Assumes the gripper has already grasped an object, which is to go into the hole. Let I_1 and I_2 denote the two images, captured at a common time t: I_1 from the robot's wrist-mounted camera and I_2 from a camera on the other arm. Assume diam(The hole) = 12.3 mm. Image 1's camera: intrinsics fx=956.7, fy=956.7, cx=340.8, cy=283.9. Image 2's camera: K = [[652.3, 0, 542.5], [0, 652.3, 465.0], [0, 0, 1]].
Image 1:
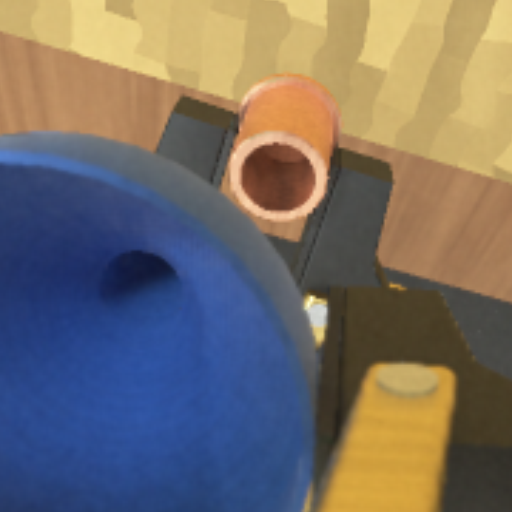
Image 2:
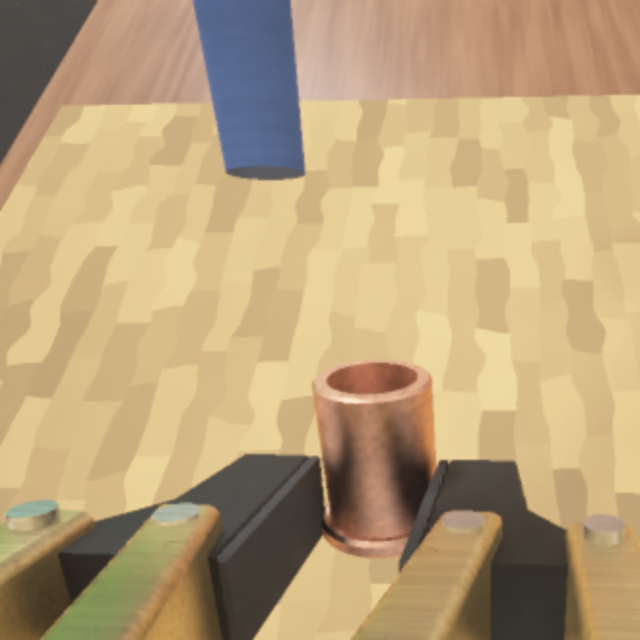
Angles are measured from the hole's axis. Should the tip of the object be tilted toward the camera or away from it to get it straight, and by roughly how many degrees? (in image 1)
Toward the camera, 14°

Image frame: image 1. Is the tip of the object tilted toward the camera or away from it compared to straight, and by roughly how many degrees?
Away from the camera, 14°

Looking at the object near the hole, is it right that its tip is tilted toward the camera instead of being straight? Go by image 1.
No

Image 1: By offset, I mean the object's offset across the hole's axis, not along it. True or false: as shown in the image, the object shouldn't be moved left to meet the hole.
True

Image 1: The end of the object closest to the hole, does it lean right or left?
It leans right.

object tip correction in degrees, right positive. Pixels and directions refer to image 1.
-4
